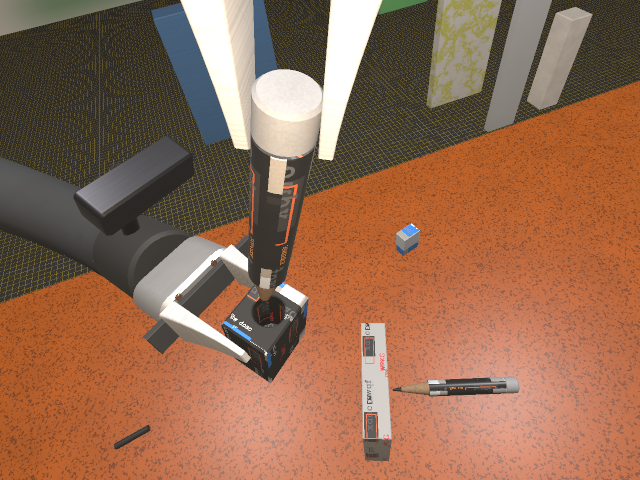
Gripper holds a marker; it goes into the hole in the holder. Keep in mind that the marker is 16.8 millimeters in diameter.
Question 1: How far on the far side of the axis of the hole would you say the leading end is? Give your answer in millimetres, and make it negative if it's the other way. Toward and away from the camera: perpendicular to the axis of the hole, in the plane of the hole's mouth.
-6.4
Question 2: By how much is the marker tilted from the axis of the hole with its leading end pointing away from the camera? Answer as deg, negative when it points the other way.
+3.9
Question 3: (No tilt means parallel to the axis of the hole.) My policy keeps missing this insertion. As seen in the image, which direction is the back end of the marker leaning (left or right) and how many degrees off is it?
Right, 4.9 degrees
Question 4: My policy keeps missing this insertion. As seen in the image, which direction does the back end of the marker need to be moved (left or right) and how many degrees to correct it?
Left, 4.9 degrees
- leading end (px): (264, 303)
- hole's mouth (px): (269, 310)
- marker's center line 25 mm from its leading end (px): (266, 283)
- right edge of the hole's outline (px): (285, 308)
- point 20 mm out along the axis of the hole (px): (267, 296)
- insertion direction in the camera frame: [-0.07, 0.56, 0.83]
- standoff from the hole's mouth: 25.6 mm
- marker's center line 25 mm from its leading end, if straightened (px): (261, 280)
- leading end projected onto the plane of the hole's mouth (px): (266, 321)
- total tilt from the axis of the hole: 6.2 degrees
